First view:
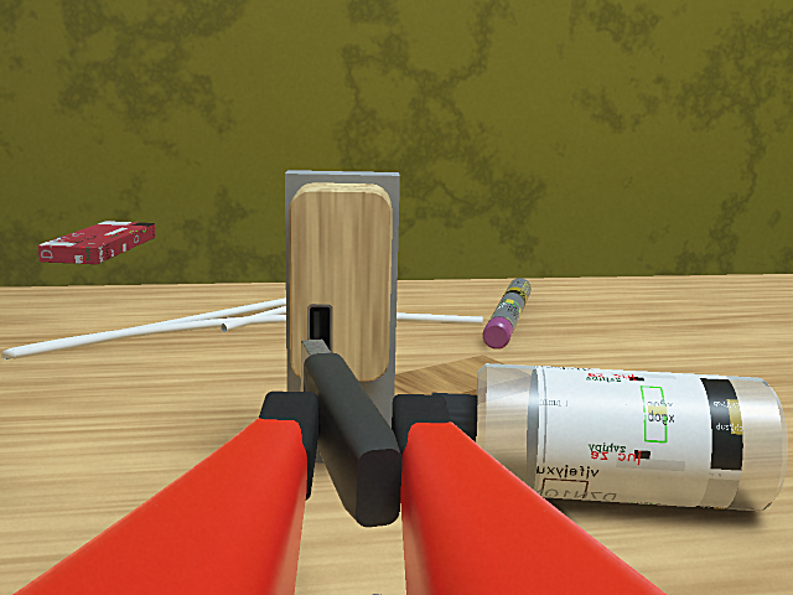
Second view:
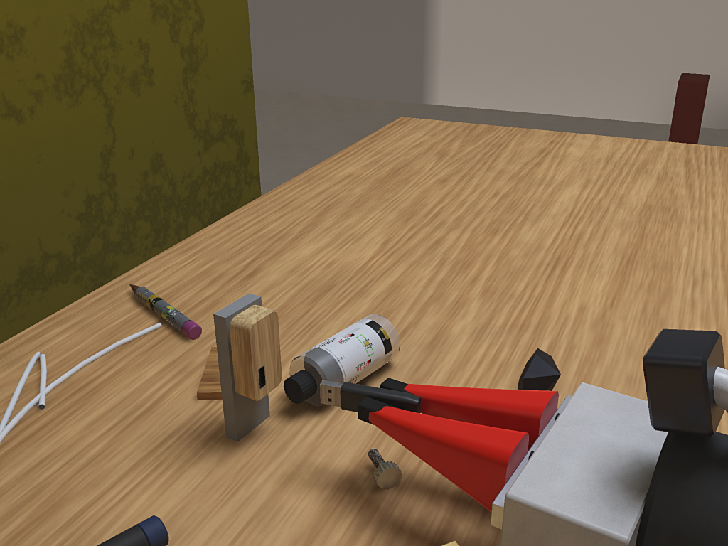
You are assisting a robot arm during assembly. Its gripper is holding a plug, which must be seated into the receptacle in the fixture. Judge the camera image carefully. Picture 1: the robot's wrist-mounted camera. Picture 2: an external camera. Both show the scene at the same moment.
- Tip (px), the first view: [311, 367]
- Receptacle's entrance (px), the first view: [320, 330]
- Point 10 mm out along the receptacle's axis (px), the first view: [317, 342]
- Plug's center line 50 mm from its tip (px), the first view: [373, 478]
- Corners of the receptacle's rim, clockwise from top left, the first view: [309, 306], [330, 306], [329, 354], [310, 354]
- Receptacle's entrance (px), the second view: [262, 377]
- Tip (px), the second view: [321, 391]
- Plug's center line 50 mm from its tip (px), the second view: [413, 408]
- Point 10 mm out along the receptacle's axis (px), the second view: [276, 382]
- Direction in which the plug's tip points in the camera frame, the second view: [-0.95, -0.12, 0.29]
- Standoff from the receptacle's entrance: 40.3 mm
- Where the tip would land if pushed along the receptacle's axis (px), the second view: [261, 370]
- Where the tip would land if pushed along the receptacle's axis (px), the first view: [321, 314]

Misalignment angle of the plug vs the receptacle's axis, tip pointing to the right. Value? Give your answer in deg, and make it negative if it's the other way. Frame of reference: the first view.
-14

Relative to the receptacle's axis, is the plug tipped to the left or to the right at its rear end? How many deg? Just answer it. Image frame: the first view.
Right, 14°

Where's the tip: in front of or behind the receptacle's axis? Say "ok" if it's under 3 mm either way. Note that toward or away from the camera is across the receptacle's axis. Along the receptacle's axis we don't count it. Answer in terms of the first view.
In front

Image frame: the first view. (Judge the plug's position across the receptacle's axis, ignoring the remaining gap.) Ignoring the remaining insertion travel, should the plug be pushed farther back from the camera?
Yes.

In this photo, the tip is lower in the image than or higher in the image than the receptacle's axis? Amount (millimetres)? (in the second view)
Higher, 3.6 mm
